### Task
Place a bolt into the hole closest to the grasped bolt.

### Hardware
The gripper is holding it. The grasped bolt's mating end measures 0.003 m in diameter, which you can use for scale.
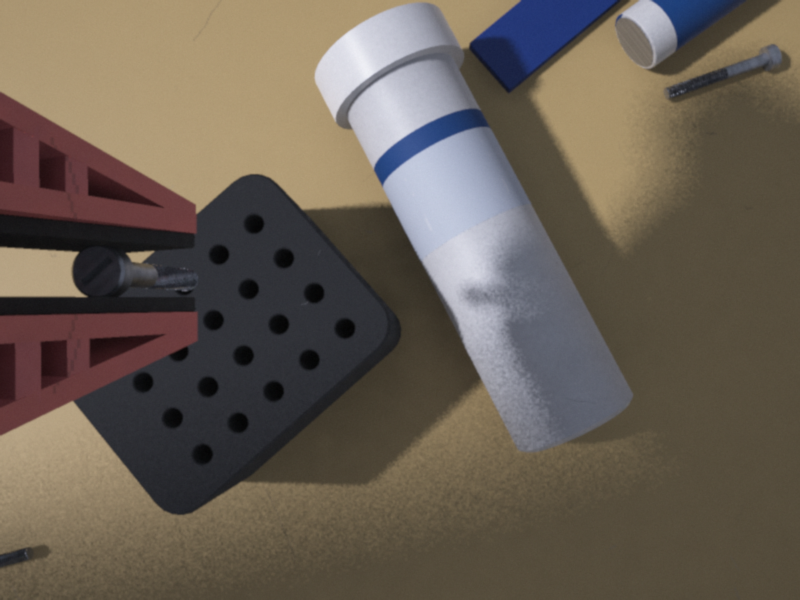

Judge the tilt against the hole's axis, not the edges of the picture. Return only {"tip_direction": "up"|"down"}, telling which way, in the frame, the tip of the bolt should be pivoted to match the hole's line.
{"tip_direction": "down"}

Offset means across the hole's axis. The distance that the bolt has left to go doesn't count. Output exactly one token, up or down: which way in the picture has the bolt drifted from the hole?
down

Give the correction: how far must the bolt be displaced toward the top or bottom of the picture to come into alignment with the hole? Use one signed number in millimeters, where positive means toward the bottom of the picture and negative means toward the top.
-1.5 mm

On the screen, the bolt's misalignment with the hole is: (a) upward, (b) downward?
(b) downward

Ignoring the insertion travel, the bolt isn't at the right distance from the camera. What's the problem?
It's too close to the camera.
